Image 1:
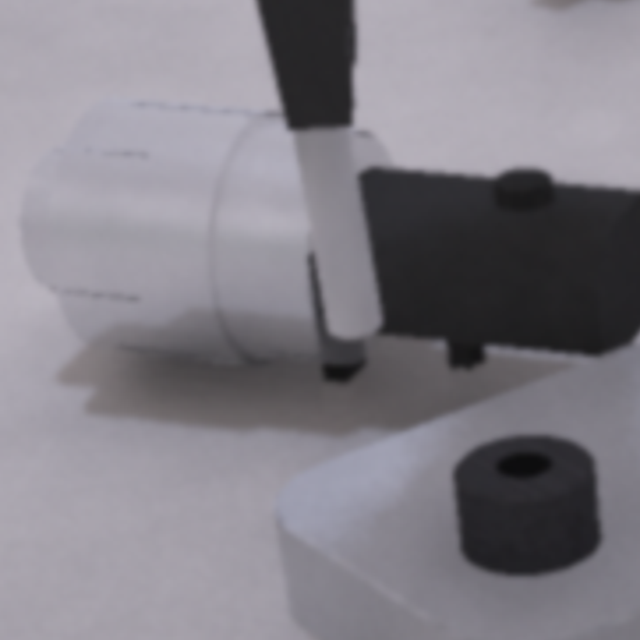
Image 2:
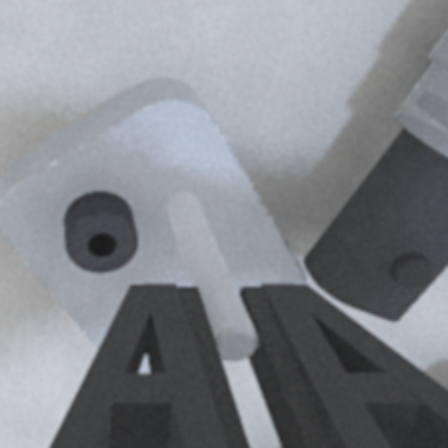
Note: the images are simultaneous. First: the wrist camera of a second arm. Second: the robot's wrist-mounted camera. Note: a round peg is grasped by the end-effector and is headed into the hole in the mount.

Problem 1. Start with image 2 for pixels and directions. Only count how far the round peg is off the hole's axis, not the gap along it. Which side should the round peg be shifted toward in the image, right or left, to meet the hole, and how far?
Left, 12.4 mm
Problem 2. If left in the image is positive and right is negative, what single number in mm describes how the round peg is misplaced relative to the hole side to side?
-12.4 mm
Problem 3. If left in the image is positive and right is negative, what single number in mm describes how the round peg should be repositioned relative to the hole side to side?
+12.4 mm
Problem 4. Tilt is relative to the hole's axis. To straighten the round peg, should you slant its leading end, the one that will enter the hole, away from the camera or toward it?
toward
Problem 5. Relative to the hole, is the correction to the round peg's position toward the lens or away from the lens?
Away from the lens
